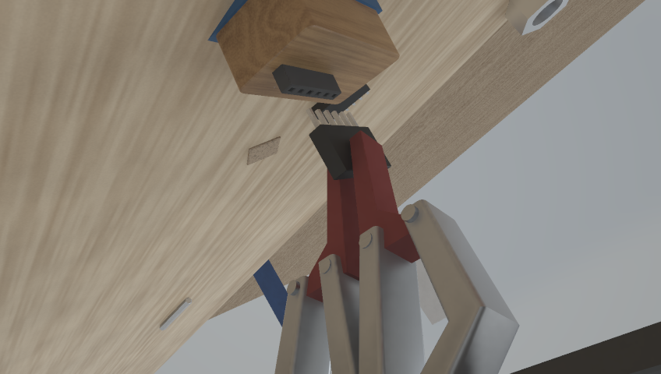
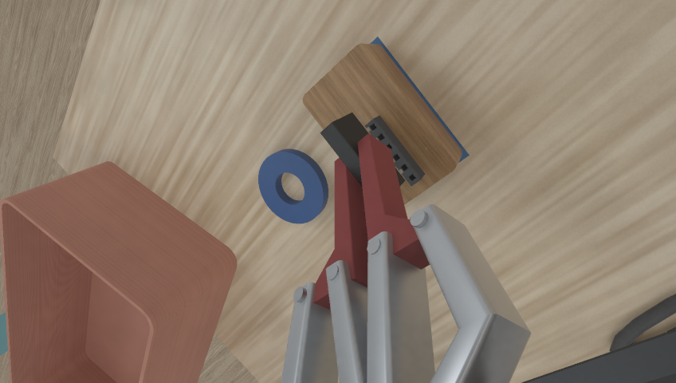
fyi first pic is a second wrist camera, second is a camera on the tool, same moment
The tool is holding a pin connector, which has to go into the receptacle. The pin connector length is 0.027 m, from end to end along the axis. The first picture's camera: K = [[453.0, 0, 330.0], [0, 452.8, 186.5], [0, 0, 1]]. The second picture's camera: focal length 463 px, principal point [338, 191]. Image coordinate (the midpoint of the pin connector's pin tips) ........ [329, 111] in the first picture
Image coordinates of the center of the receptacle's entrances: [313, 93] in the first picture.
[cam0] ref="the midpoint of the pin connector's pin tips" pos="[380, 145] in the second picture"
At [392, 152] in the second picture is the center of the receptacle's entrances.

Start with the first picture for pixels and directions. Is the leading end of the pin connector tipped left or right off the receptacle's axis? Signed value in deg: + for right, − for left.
-4
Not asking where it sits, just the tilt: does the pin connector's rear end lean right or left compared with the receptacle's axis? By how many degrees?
right, 4 degrees
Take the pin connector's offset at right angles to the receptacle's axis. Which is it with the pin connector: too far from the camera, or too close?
Too far from the camera, 5 mm.
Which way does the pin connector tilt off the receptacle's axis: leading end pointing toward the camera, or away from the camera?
away
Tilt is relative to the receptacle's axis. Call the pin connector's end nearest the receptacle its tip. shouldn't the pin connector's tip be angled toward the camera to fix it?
yes
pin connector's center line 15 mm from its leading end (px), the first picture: [349, 145]
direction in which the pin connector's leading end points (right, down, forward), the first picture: [-0.47, -0.85, 0.24]
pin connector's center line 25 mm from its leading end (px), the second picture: [356, 163]
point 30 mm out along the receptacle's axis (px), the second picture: [371, 170]
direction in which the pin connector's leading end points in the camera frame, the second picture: [0.40, -0.33, 0.85]
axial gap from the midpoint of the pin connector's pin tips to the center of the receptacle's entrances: 7 mm
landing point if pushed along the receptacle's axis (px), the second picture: [385, 141]
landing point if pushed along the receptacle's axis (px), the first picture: [321, 95]
